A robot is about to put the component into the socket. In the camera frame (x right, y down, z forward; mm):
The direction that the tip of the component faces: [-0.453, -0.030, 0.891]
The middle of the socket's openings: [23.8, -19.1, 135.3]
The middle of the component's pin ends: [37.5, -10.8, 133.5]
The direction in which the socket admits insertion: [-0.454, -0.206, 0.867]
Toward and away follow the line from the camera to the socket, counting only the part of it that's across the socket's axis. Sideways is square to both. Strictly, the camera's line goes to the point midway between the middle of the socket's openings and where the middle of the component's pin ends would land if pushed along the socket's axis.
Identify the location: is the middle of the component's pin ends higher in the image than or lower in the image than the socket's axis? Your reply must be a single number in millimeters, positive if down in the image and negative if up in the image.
+5.5
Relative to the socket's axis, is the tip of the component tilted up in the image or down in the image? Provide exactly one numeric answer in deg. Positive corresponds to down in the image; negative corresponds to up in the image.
+10.1
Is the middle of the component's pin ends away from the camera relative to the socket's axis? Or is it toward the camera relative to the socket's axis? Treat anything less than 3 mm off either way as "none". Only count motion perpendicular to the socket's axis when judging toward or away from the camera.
Away
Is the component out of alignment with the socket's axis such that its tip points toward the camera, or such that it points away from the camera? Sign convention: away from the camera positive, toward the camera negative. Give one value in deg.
+1.5
